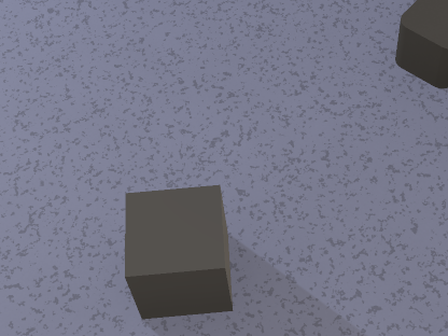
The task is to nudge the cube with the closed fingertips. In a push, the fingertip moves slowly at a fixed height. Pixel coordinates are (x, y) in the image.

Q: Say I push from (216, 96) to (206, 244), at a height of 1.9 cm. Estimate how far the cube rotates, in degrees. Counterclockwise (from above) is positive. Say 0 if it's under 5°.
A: -36
